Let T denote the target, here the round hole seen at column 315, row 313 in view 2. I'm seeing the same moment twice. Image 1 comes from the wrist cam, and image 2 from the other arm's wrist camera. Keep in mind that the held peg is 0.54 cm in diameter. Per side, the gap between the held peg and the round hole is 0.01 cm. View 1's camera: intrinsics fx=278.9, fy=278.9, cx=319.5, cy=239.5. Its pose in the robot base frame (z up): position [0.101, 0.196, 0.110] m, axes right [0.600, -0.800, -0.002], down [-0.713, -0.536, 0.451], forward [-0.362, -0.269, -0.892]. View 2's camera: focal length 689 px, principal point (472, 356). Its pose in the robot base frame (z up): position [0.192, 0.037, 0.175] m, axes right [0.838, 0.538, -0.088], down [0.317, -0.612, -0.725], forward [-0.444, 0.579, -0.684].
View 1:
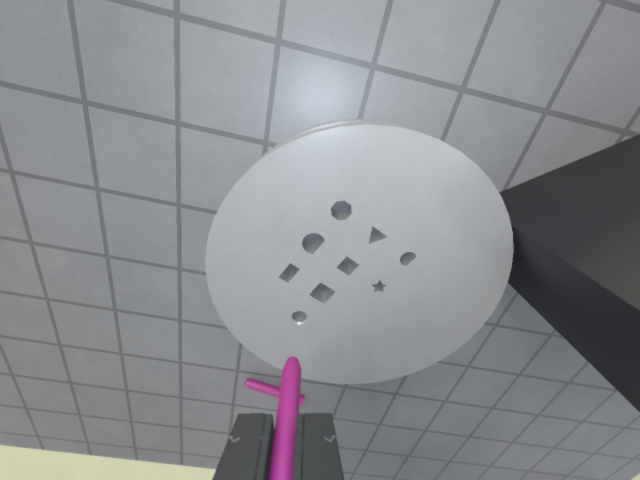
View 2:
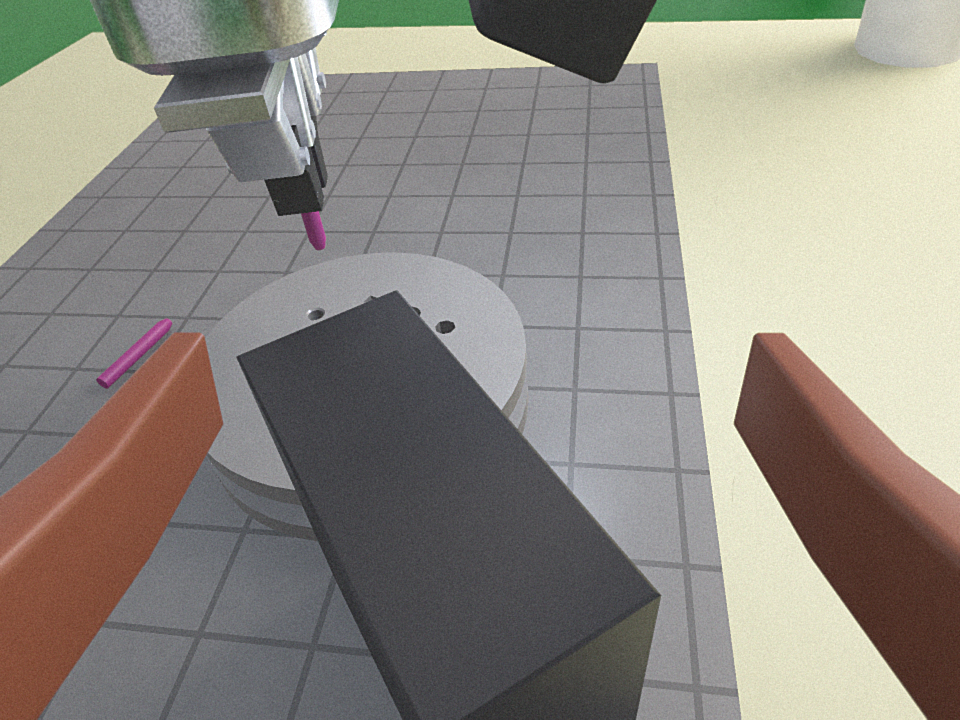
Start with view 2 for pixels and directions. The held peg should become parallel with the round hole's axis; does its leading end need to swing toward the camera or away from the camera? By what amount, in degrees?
0 deg
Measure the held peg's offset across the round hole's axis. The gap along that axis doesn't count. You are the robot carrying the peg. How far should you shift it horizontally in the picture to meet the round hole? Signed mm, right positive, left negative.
-7.8 mm
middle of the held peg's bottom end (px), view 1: (292, 360)
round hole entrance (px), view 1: (299, 317)
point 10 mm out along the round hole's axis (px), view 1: (297, 337)
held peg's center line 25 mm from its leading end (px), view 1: (283, 458)
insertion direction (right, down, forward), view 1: [0.00, -0.45, 0.89]
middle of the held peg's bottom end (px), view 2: (320, 247)
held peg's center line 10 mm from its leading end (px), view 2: (312, 220)
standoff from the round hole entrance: 26.9 mm
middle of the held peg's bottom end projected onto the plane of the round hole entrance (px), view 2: (338, 311)
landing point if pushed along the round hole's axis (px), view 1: (299, 301)
